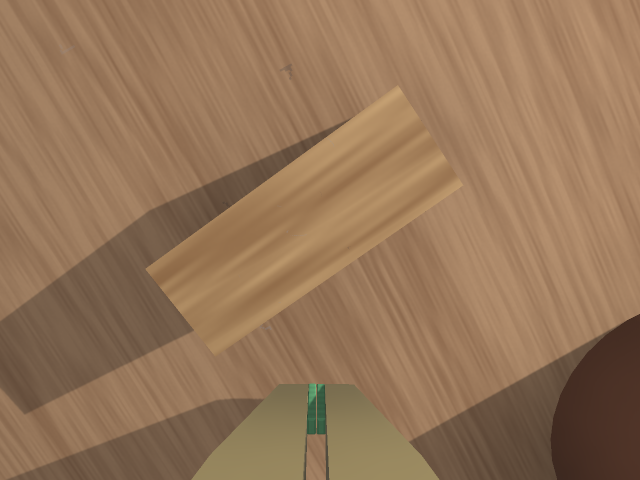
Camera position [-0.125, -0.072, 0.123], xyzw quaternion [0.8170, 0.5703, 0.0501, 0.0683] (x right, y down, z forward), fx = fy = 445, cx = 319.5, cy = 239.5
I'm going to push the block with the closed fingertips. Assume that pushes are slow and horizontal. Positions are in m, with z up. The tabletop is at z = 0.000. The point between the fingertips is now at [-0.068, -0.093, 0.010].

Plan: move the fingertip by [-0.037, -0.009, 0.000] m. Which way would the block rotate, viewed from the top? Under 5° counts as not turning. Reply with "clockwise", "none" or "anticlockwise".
clockwise

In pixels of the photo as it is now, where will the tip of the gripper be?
[234, 278]

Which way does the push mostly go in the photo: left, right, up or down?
up

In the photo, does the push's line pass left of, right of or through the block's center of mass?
Left of it
